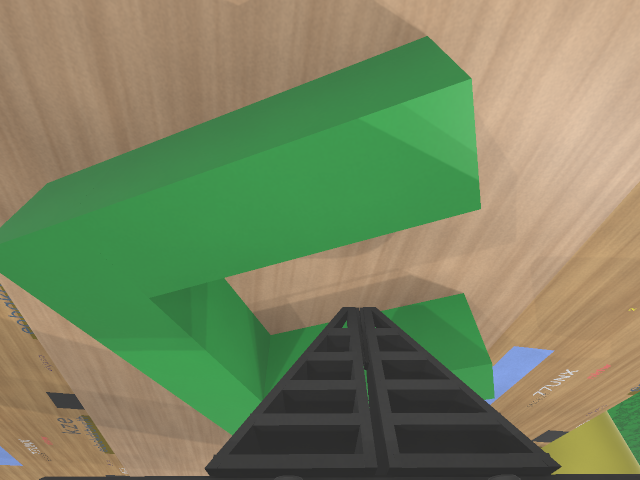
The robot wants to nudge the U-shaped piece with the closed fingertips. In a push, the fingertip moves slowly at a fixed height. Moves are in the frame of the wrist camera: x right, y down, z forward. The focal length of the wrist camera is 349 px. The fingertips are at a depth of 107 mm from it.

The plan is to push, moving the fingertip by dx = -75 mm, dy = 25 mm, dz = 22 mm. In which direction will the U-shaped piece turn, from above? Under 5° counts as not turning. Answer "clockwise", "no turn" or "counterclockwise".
no turn

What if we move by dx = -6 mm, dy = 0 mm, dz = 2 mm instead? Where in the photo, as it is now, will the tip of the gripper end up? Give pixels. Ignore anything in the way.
(337, 310)

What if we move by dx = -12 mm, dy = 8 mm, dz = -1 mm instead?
(319, 337)

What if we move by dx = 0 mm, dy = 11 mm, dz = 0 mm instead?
(358, 346)
